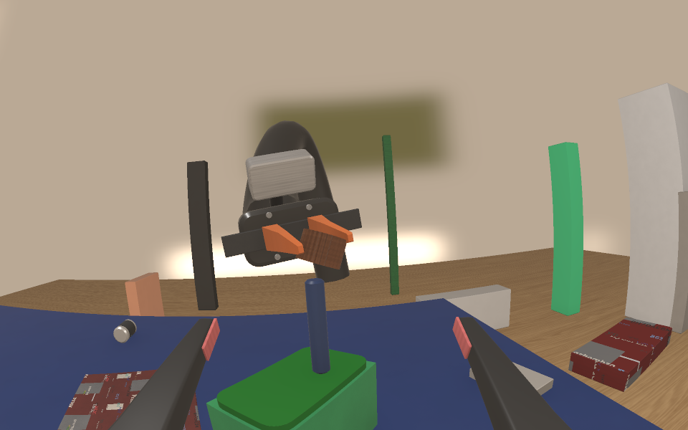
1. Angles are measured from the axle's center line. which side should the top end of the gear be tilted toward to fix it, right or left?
left
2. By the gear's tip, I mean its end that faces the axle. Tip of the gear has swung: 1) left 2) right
1
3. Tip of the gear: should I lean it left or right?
Right.
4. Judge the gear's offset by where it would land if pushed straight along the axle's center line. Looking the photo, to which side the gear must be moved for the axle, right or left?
Left
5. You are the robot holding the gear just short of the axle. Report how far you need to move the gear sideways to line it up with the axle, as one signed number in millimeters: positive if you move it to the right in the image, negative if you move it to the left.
-2.5 mm
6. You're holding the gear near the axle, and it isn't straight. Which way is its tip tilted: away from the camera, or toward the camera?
toward
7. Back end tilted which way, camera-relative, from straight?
Away from the camera.
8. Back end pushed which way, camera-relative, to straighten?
Toward the camera.
